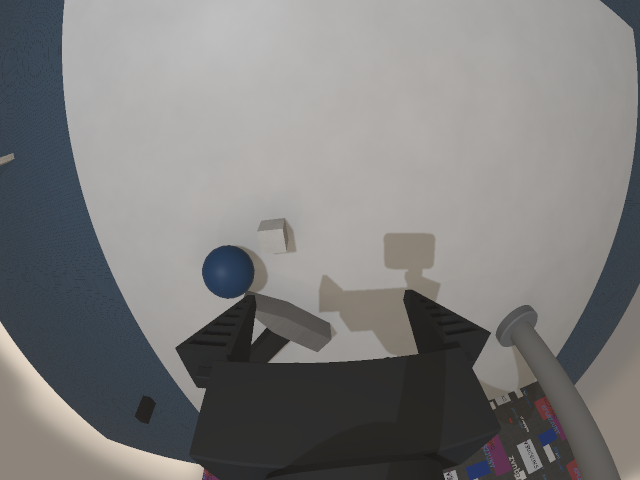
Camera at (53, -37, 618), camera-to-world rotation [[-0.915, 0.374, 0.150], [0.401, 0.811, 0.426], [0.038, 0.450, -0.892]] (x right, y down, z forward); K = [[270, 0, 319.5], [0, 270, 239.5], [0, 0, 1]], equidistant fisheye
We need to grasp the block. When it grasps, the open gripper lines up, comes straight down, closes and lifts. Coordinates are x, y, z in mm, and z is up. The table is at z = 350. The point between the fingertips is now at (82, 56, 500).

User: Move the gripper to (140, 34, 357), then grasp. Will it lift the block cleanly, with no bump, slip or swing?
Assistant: No
